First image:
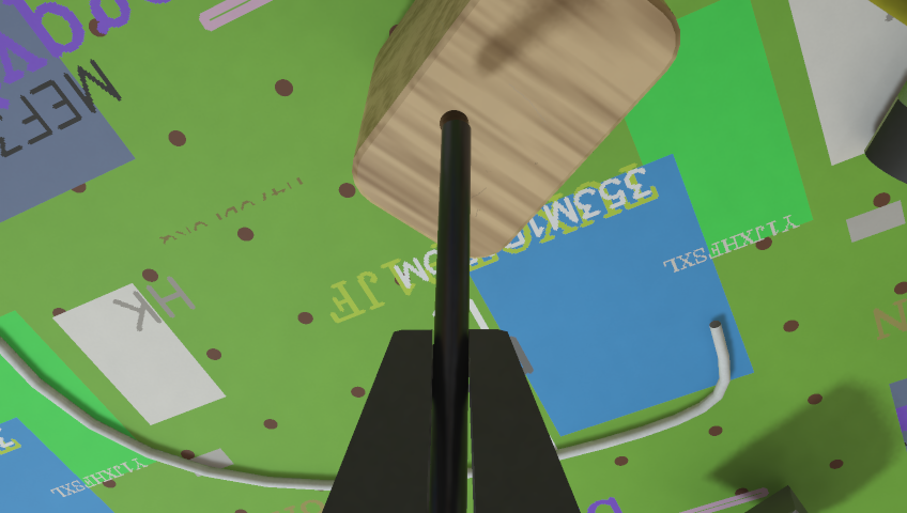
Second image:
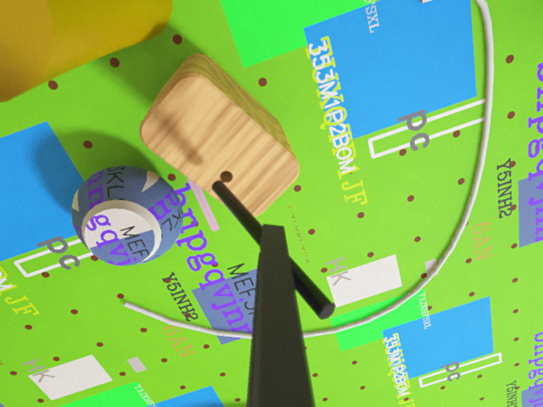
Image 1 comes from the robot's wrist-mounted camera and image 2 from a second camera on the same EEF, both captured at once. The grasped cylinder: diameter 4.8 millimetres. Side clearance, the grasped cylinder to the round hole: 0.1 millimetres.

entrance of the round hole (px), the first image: x=454, y=123
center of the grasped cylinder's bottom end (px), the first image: x=456, y=128
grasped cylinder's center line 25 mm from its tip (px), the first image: x=453, y=256
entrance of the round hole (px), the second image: x=226, y=176
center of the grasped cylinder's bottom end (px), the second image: x=217, y=185
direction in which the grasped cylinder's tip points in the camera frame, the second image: [-0.48, -0.47, 0.74]
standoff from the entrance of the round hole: 9.5 mm
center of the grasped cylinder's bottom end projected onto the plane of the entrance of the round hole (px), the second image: x=217, y=175
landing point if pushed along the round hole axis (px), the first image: x=456, y=105

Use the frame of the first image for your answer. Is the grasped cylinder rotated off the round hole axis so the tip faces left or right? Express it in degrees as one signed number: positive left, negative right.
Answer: -1

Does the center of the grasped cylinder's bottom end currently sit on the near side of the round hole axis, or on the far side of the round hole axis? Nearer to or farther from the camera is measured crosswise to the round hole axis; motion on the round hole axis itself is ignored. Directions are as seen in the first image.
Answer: near side

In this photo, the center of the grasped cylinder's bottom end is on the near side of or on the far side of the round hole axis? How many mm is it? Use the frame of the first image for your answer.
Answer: 3.4 mm to the near side

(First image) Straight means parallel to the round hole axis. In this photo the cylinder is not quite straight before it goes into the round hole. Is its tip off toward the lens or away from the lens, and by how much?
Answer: Toward the lens, 22°

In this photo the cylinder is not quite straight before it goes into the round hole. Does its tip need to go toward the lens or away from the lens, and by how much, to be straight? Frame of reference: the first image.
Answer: Away from the lens, 22°
